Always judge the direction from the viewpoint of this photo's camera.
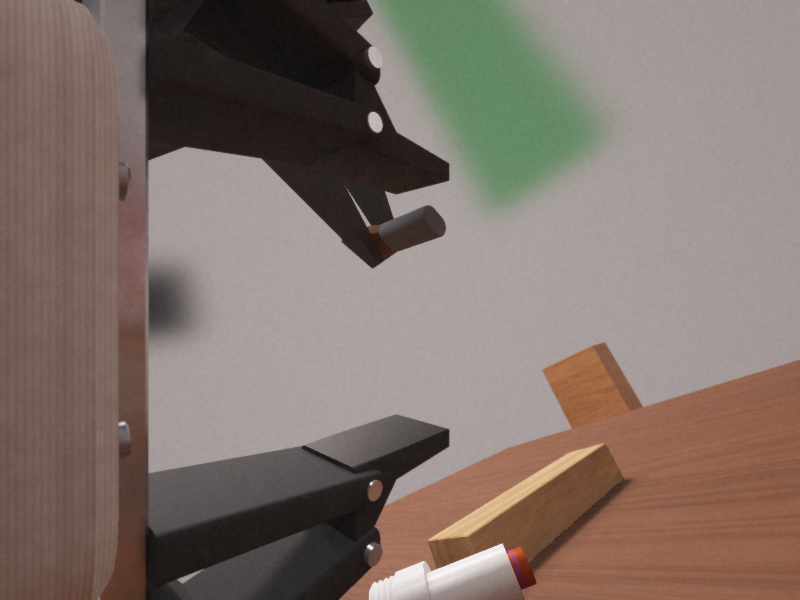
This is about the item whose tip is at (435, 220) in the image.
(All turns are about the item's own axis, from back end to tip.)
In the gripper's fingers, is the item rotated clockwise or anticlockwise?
anticlockwise
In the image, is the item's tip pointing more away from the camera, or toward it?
toward
